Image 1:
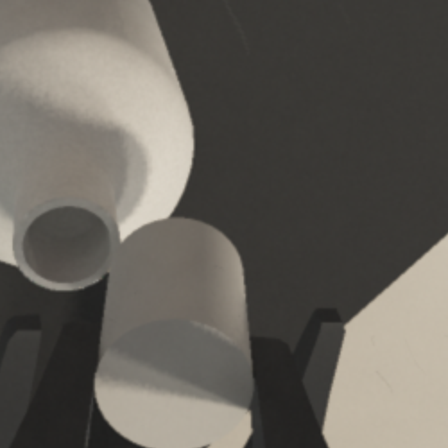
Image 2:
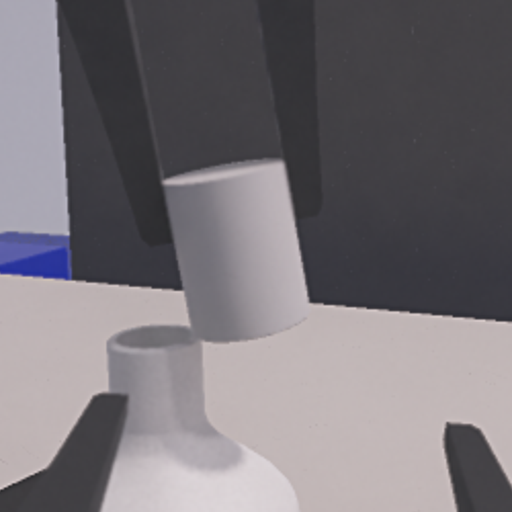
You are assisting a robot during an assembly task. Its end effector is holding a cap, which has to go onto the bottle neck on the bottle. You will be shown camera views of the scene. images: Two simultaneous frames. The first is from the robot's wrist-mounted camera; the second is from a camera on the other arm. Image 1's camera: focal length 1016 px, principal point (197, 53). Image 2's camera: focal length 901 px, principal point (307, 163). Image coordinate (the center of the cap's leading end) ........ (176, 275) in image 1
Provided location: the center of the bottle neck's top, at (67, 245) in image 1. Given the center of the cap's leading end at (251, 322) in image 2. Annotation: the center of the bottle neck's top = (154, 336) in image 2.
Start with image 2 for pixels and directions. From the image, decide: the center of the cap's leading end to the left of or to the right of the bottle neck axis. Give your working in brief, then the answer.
Leading end at (251, 322), bottle neck at (154, 336)
Gap along the axis ≈ 2.8 mm
Pushed straight on, it lands at (251, 337)
Its miss has a component of 97.4 px right
Scale that way ≈ 5.53 px/mm
Offset = 97.4 / 5.53 = 17.6 mm
=> Right
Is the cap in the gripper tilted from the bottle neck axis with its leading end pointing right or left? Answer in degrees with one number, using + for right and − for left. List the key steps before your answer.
Leading end at (251, 322)
20 mm back along its center line: (231, 214)
If it were straight, that would be at (247, 212)
The difference has a component of 15.8 px left
At about 5.61 px/mm, that's 15.8 / 5.61 = 2.8 mm
Its rear end leans asin(2.8 / 20) = 8° that way, so its leading end points right
=> 8
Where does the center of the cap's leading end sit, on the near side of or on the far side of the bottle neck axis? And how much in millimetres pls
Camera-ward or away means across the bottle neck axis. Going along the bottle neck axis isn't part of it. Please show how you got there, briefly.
Image 2: leading end at (251, 322), bottle neck at (154, 336)
Image 1: leading end at (176, 275), bottle neck at (67, 245)
Let g be the gap along the axis, d the offset away from image 2's camera, and s the offset to the right in image 2
s ≈ 17.6 mm
In image 2 it looks 1.2 mm out along the axis: 0.96 g + 0.28 d - 0.02 s = 1.2
In image 1 it looks 6.3 mm out along the axis: 0.51 g - 0.86 d + 0.07 s = 6.3
Solving: g = 2.8 mm, d = -4.2 mm
=> Near side, 4.2 mm
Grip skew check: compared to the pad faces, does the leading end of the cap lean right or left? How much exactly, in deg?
0°
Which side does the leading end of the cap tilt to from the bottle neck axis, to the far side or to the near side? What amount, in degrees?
0°
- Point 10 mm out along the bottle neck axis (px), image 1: (69, 279)
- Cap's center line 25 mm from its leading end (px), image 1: (174, 373)
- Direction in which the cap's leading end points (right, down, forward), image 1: [-0.01, -0.34, 0.94]
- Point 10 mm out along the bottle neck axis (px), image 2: (151, 283)
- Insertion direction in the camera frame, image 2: [0.03, 0.99, 0.10]
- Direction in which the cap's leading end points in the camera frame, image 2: [0.17, 0.98, 0.12]
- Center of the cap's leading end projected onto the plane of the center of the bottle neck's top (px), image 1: (174, 266)
